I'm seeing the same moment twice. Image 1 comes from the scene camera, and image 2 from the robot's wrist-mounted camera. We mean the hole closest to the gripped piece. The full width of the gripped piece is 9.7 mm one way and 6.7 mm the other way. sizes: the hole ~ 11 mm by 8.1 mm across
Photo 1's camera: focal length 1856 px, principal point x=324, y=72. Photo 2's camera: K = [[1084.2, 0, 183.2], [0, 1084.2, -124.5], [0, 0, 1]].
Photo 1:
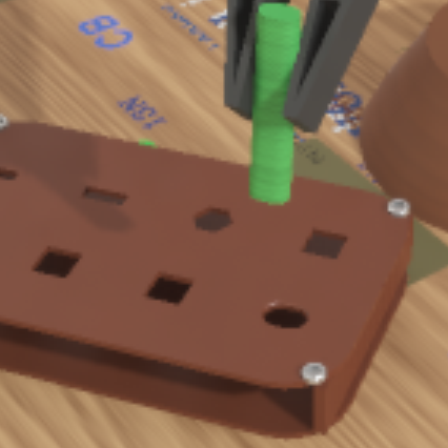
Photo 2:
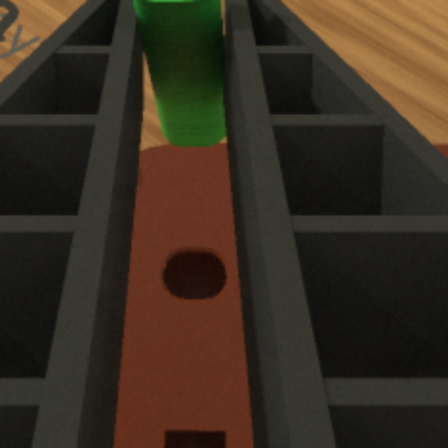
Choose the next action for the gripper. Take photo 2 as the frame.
Tilt the gripped piece's tail end 3° right and 4° to the far side, pivoting on its tip. Shift the gripped piece 0.6 mm right and 8.9 mm to the near side. Then guide it straight in.
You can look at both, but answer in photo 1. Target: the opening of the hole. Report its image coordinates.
x=285, y=315
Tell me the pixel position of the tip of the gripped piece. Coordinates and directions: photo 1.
x=269, y=193
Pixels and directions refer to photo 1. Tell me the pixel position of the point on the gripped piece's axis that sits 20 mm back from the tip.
x=273, y=121
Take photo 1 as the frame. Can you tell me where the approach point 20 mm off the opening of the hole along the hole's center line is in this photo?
x=283, y=252
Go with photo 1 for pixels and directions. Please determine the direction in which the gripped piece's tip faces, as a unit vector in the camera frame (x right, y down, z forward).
[-0.06, 0.85, 0.53]
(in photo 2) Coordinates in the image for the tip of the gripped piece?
x=194, y=124
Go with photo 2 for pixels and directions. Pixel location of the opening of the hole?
x=194, y=273
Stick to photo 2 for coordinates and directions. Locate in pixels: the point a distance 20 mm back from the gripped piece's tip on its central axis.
x=187, y=72
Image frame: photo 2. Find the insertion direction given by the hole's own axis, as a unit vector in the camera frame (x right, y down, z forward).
[0.00, 0.58, 0.82]
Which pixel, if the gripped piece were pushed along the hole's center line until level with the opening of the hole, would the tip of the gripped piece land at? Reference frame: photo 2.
x=192, y=222
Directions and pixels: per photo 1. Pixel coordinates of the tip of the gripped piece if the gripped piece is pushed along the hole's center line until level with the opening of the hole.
x=274, y=338
